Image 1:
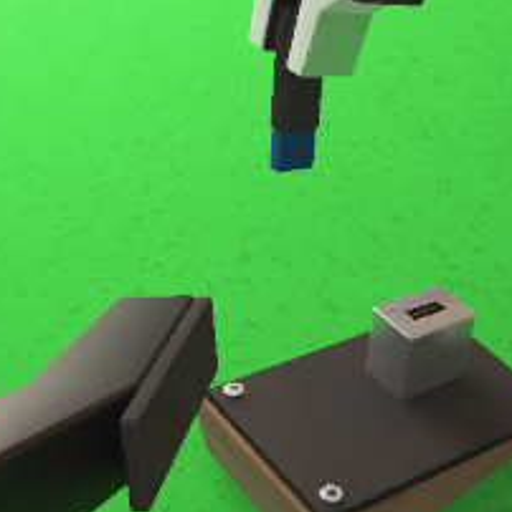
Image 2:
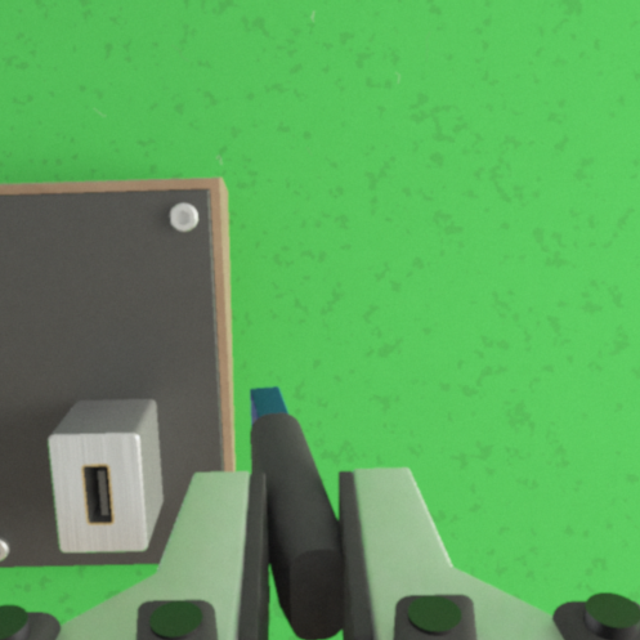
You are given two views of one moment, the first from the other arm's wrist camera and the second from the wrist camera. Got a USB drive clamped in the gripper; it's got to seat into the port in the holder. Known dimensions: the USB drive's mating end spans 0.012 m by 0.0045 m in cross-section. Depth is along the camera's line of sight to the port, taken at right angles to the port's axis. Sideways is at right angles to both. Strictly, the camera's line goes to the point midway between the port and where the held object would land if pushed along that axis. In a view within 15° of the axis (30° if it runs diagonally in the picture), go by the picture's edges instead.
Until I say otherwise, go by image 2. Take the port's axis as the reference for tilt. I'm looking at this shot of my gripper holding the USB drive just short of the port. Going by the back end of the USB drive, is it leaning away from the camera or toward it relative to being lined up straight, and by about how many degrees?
Away from the camera, 2°
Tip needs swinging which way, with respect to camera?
Away from the camera.
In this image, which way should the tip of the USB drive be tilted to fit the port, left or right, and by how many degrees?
Right, 10 degrees
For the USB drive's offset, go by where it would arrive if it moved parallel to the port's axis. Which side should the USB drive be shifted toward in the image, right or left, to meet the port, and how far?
Left, 23.1 mm
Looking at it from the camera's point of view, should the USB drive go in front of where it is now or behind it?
behind
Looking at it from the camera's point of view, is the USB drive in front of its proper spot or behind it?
front
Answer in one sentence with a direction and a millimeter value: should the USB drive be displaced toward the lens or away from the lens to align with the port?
It should be displaced 38.1 mm away from the lens.
